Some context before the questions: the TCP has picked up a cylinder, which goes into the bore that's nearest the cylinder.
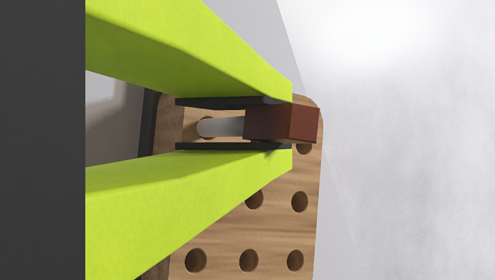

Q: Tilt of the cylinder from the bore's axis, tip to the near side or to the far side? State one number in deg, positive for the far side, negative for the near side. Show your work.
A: If it were straight, the cylinder would be seen about 33° from end-on
It's seen about 23° from end-on
Its back end leans 33 - 23 = 10° to the near side, so its tip points to the far side
Final answer: 10
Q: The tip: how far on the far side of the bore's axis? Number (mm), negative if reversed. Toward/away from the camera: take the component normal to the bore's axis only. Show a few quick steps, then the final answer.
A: Tip at [204, 128], bore at [207, 128]
Gap along the axis ≈ 0.6 mm
Pushed straight in, it lands at [203, 128]
Its miss has a component of 4.4 px to the near side
Scale that way ≈ 2.55 px/mm
Offset = 4.4 / 2.55 = 1.7 mm
Final answer: -1.7
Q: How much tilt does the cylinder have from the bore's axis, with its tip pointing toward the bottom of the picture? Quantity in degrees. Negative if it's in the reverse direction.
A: -1
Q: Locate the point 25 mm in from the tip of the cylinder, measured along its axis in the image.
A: [238, 126]
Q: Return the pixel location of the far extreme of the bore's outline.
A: [217, 127]
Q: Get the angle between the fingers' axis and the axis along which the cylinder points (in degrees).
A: 46
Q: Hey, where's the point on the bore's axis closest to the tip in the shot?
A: [208, 128]
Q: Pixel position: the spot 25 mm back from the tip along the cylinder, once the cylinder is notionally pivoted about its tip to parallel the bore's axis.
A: [250, 124]
